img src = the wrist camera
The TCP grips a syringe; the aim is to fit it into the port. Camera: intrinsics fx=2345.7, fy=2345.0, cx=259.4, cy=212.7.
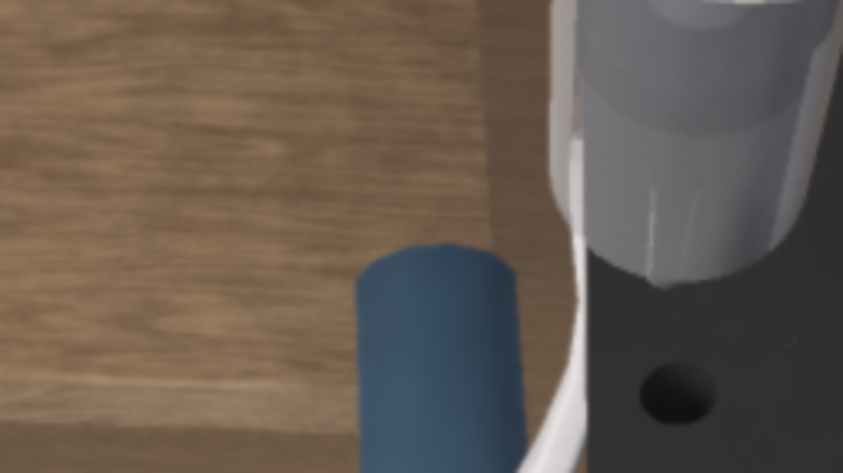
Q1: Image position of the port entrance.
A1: (678, 393)
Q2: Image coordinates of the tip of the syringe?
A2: (664, 272)
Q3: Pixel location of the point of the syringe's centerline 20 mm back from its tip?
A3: (677, 171)
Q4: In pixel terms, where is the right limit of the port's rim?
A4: (717, 388)
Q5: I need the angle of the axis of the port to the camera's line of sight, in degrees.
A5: 35°
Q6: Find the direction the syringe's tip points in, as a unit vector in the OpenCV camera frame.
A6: [0.10, 0.43, 0.90]
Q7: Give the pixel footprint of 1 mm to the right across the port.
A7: 11.1
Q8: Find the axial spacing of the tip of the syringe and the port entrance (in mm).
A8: 15.6 mm
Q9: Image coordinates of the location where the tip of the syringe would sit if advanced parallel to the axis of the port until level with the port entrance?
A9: (679, 375)
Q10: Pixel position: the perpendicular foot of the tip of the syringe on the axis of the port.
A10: (663, 290)
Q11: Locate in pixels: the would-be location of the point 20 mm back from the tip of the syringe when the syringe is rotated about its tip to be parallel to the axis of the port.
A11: (642, 121)
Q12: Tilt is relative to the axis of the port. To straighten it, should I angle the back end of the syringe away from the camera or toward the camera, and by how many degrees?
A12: Away from the camera, 15 degrees
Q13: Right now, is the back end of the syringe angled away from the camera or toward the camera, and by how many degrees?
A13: Toward the camera, 15 degrees
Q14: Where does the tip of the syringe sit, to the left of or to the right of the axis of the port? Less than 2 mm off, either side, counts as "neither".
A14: neither
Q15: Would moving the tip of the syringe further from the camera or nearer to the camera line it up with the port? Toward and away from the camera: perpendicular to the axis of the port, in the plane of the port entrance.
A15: Nearer
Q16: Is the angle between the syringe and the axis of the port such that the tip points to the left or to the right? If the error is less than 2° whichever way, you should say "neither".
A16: Left
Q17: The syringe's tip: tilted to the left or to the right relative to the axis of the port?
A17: Left
